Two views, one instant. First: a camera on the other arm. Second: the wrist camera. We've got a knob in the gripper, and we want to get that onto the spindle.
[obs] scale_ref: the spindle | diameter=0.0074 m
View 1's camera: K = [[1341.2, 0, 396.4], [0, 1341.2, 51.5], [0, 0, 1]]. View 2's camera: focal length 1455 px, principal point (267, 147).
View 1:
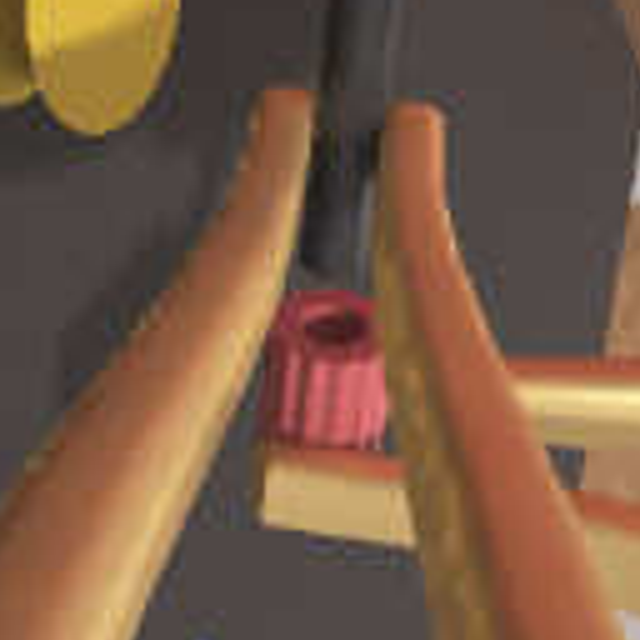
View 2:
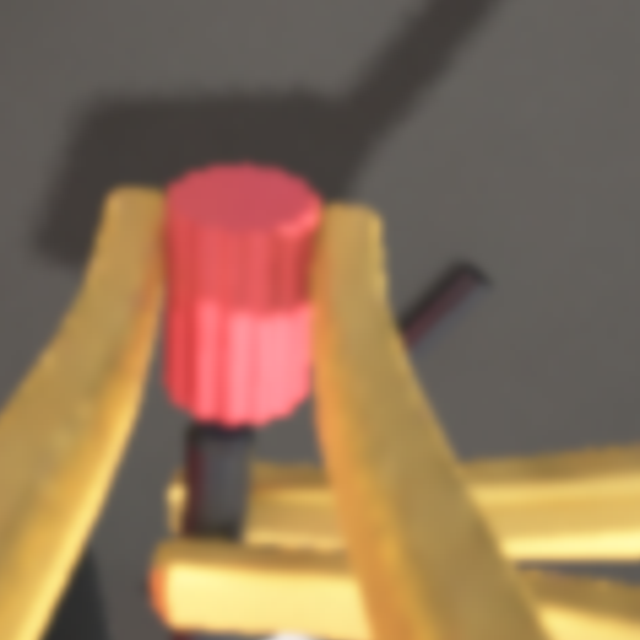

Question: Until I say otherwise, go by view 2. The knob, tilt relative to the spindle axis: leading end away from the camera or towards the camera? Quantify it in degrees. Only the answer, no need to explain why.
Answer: 0 degrees
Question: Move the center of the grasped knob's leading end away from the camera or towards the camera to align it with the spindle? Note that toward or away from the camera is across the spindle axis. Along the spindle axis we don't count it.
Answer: Away
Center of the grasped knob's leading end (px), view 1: (333, 325)
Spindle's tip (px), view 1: (330, 268)
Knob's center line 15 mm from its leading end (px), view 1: (320, 430)
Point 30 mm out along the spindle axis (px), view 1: (304, 484)
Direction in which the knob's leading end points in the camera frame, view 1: [0.12, -0.90, -0.41]
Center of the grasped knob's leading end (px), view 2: (235, 380)
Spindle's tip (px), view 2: (221, 426)
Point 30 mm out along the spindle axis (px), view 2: (242, 172)
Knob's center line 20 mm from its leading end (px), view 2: (241, 209)
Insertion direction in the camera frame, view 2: [-0.08, 0.90, 0.43]
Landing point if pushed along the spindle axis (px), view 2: (231, 433)
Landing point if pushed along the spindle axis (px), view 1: (339, 274)
